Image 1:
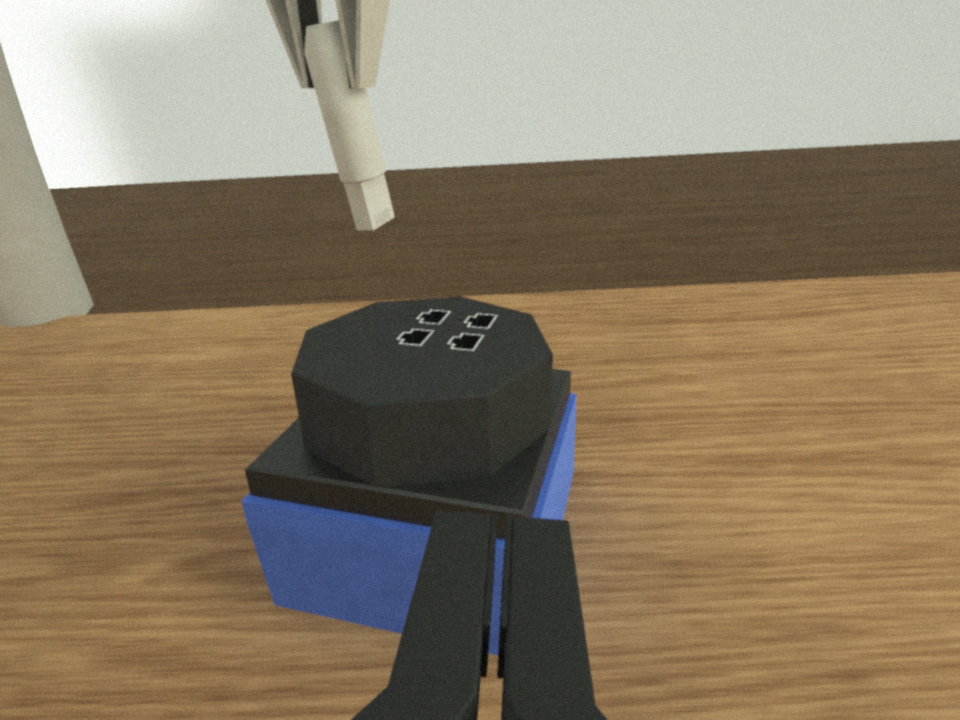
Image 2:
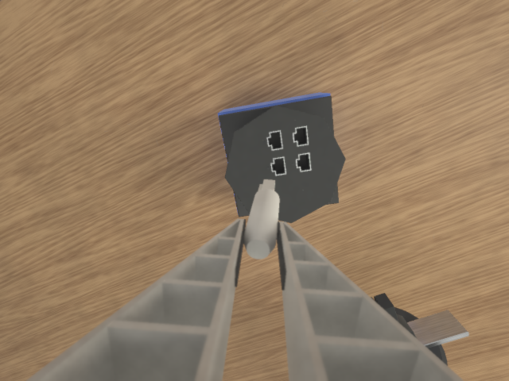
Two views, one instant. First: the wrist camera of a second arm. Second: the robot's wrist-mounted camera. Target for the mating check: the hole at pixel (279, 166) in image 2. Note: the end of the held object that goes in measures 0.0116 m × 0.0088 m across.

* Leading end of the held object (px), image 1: (376, 224)
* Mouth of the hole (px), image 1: (416, 337)
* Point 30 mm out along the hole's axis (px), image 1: (410, 252)
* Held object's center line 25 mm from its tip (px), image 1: (354, 143)
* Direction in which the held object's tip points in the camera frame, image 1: [0.17, 0.85, 0.50]
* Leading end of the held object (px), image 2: (269, 188)
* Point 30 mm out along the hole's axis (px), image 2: (282, 176)
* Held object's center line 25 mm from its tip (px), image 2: (265, 209)
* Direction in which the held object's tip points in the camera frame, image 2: [0.13, -0.42, 0.90]
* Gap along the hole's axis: 39.9 mm
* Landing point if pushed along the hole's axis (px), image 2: (267, 173)
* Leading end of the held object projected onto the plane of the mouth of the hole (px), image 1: (387, 338)
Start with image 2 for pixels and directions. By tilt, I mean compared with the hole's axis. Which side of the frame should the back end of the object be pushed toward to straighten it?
Right
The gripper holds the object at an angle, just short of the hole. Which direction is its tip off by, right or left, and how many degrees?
Right, 5 degrees
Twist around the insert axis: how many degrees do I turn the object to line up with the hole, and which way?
13°, counterclockwise
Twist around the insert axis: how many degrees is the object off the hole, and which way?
13°, clockwise
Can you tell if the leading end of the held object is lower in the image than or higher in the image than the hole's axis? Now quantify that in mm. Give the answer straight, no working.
5.1 mm lower
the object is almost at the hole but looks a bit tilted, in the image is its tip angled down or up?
its tip is angled up.
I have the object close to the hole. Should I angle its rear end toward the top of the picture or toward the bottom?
Top
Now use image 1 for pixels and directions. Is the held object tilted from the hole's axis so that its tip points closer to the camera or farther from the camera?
Farther
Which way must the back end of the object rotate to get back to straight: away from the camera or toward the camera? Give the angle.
Away from the camera, 3°
